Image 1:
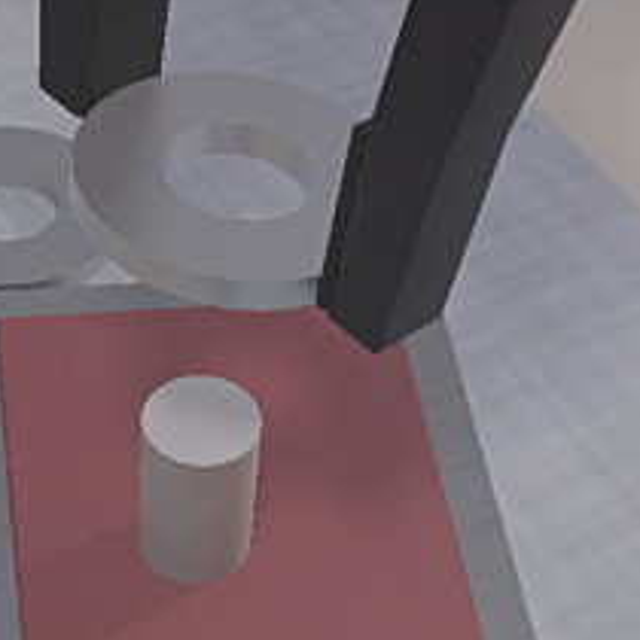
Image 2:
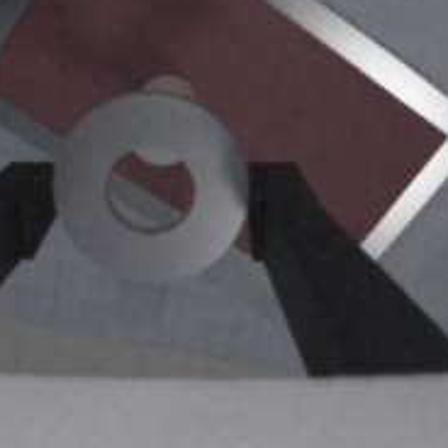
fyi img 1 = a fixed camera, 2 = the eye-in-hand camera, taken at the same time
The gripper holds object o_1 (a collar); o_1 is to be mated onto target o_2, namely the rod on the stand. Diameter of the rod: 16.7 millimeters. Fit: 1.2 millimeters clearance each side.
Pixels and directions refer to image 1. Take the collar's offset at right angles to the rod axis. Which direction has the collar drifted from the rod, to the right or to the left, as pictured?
It has drifted to the right.
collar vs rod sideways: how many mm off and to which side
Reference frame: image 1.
2 mm, right
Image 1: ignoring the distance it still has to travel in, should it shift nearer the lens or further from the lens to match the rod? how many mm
nearer the lens, 2 mm
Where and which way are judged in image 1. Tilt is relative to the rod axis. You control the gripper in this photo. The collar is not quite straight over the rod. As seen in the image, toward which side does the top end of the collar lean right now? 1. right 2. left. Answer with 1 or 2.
1
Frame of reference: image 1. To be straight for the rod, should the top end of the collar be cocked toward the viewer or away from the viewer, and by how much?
Toward the viewer, 4°
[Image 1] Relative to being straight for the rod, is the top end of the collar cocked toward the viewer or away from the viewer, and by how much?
Away from the viewer, 4°
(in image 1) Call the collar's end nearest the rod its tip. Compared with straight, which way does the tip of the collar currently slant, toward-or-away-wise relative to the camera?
Toward the camera
